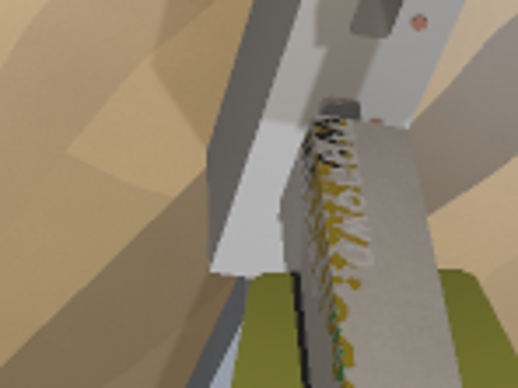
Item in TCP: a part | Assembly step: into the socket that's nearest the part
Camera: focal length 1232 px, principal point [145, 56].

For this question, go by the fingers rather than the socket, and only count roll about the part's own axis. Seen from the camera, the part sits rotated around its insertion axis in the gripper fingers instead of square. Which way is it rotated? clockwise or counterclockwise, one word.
clockwise
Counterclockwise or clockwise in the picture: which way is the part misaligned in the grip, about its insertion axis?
clockwise
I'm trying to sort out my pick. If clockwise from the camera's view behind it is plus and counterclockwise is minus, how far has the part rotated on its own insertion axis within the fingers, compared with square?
14°
